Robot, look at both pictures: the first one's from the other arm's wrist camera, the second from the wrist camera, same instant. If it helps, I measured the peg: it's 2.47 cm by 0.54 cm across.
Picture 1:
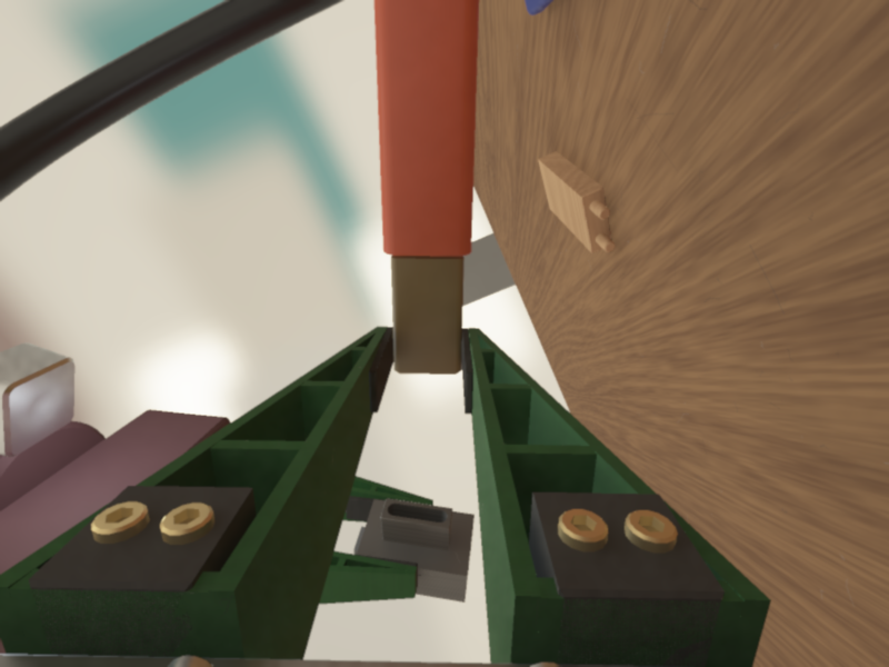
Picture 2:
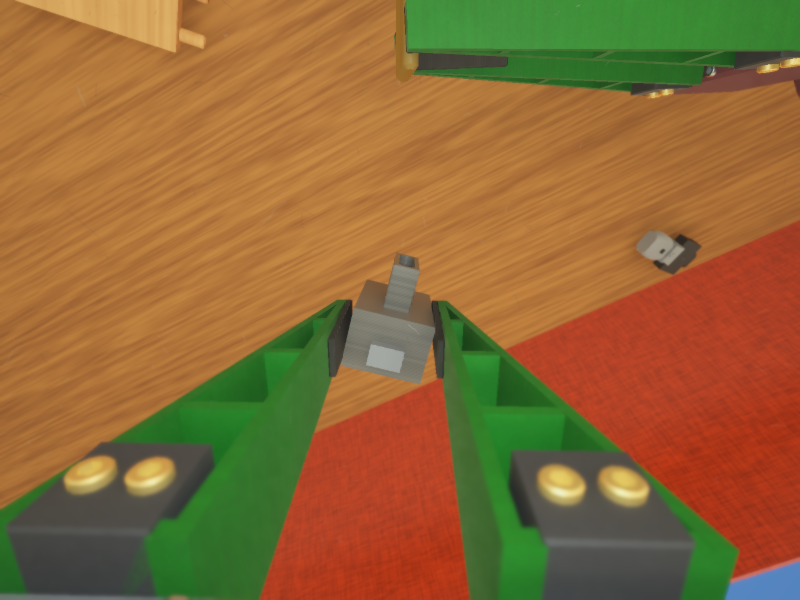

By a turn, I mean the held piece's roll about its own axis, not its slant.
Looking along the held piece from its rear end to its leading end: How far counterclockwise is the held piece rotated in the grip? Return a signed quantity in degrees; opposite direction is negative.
0
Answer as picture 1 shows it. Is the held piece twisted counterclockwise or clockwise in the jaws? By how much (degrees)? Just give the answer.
0°
